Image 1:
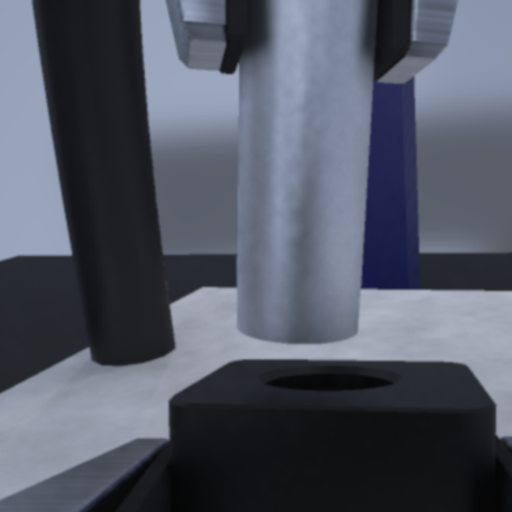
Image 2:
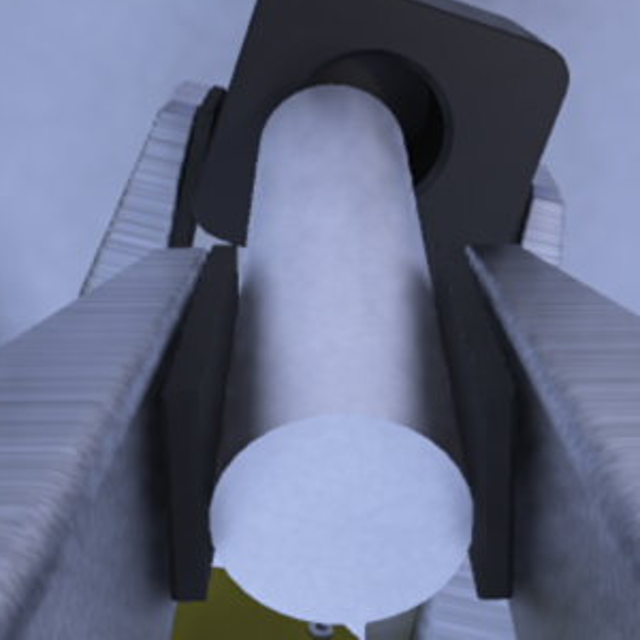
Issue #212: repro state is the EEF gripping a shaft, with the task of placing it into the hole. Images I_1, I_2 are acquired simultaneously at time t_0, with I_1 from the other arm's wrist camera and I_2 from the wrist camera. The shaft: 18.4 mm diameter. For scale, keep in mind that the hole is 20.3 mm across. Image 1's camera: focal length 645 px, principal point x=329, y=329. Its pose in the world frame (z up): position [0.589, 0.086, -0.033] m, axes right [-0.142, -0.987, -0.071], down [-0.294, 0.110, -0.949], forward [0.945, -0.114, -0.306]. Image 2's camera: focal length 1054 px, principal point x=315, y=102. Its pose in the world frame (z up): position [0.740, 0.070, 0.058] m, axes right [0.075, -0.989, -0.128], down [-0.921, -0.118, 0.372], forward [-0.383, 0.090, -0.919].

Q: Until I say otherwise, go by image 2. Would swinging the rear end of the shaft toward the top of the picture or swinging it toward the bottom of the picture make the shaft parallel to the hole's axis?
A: up
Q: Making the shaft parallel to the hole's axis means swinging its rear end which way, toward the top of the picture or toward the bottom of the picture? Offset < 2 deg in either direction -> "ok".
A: up
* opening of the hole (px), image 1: x=329, y=376
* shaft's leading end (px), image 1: x=297, y=327
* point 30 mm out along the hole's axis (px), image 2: x=380, y=193
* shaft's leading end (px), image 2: x=331, y=152
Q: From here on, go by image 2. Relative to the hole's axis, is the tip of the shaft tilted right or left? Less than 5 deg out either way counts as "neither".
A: neither
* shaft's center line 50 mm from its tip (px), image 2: x=338, y=393
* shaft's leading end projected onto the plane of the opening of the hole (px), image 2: x=331, y=138
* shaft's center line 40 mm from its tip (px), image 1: x=307, y=43
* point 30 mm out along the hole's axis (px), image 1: x=328, y=181
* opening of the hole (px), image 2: x=369, y=132
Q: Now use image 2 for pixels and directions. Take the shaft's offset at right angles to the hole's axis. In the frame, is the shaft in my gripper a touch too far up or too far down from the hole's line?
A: down
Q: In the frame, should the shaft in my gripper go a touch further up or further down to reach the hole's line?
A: up
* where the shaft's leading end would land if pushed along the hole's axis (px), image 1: x=298, y=379
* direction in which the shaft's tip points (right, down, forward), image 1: [-0.05, 0.96, 0.26]
